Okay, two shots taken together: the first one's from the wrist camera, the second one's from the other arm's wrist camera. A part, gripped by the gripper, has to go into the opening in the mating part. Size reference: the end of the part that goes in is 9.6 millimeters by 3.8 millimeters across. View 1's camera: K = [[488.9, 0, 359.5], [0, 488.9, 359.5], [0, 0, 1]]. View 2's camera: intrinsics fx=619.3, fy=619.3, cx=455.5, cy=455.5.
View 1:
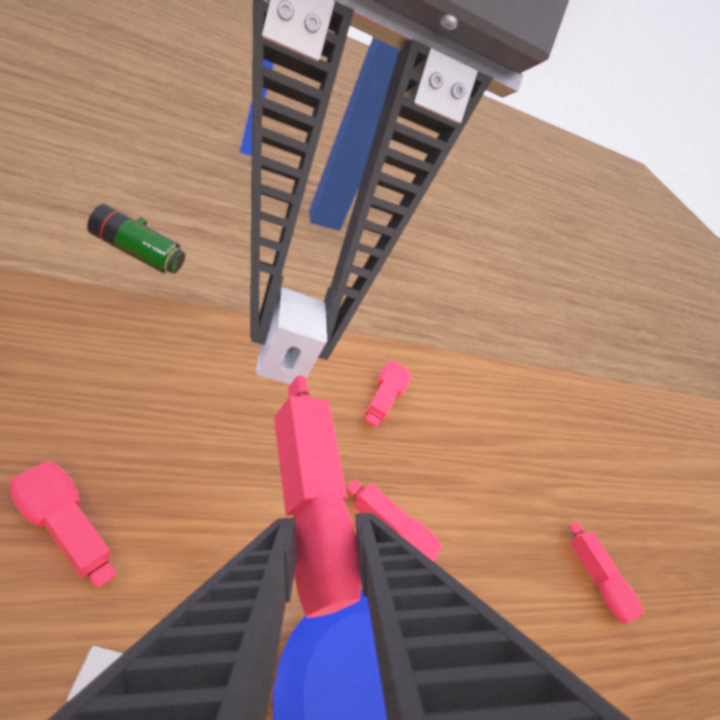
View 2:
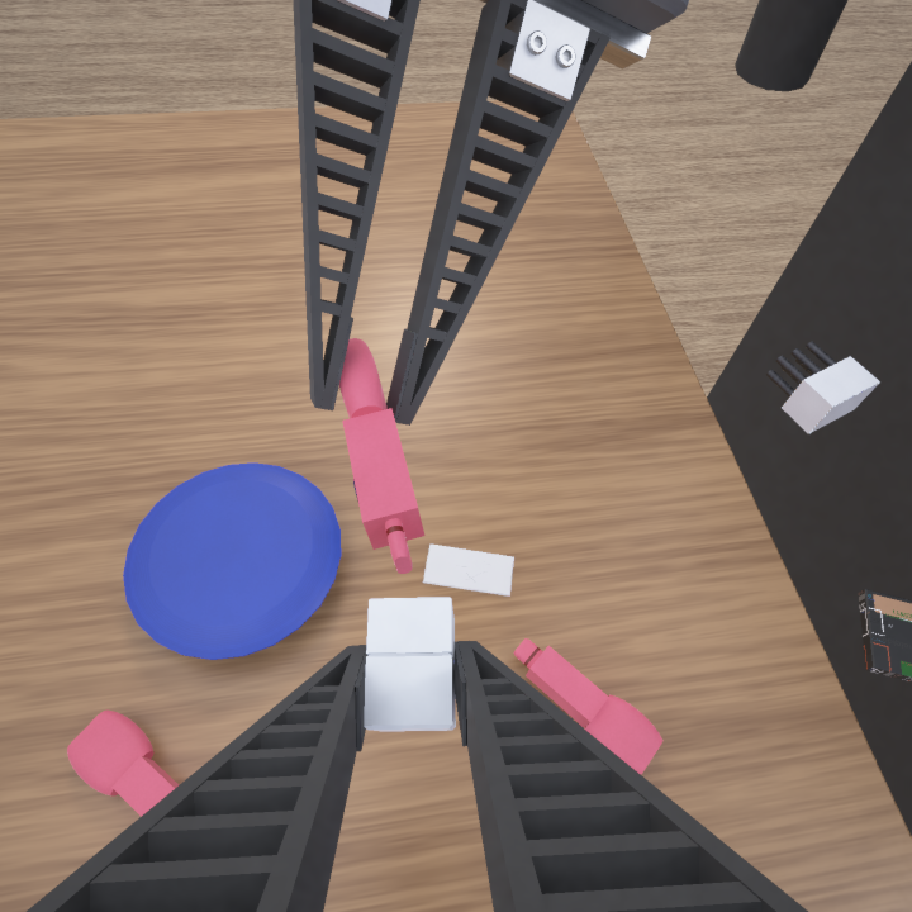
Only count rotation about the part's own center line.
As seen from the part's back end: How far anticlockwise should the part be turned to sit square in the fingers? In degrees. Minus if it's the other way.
28
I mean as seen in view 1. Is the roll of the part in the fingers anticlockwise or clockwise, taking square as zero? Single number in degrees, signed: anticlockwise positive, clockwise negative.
-28
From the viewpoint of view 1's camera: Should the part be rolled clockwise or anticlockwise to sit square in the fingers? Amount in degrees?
28° anticlockwise
